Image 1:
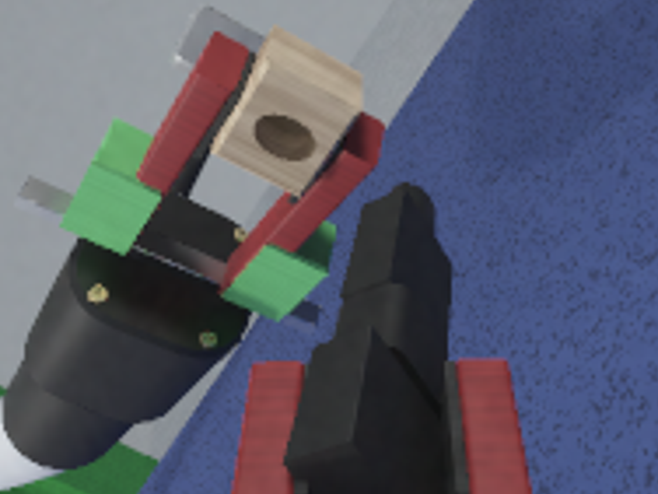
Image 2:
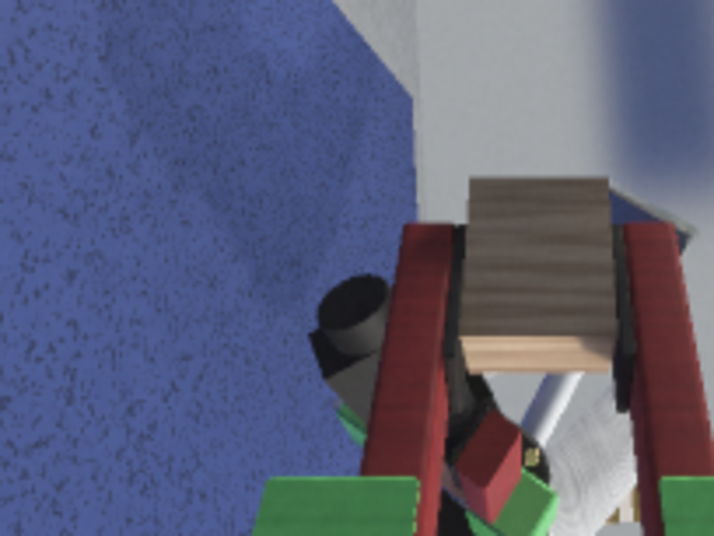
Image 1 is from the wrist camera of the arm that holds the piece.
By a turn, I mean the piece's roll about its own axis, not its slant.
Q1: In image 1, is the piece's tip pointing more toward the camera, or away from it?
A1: Away

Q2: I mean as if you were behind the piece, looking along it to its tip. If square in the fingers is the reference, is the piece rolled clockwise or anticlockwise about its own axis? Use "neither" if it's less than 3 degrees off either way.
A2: Anticlockwise
